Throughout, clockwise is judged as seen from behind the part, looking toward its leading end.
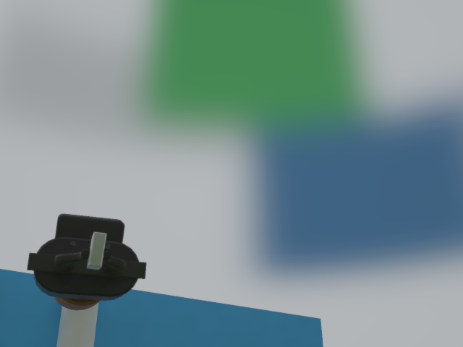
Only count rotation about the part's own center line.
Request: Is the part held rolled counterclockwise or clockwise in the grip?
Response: Counterclockwise
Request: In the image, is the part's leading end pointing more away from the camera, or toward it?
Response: Toward
